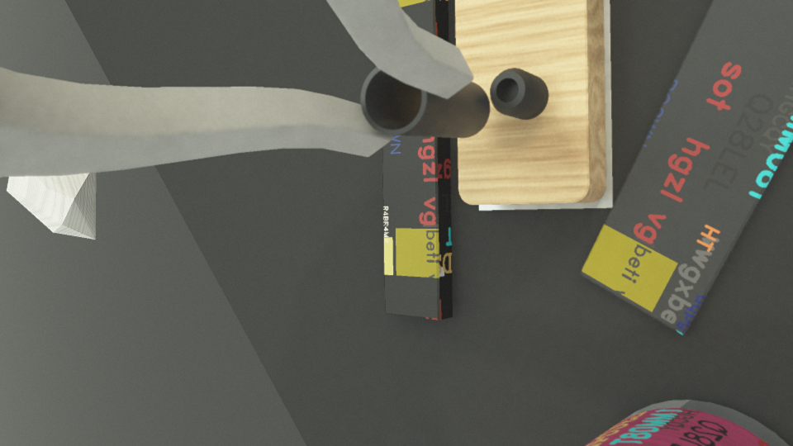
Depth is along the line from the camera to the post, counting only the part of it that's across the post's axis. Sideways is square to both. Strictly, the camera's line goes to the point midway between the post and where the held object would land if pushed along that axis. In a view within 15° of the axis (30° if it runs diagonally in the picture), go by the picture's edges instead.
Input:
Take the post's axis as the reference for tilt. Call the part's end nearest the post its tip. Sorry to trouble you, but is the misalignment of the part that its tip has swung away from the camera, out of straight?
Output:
Yes

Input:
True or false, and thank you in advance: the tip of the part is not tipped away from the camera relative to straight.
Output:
False

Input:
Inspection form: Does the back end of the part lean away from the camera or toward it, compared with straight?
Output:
The back end leans 7° toward the camera.

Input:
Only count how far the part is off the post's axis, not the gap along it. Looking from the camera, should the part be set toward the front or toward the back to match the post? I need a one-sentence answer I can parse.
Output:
It should be set toward the front.

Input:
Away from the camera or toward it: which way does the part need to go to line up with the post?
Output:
toward

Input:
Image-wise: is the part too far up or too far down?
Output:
Too far down

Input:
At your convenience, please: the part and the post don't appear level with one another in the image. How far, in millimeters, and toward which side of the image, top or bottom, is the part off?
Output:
Toward the bottom, 7.9 mm

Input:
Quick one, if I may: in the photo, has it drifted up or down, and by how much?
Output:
Down, 7.9 mm
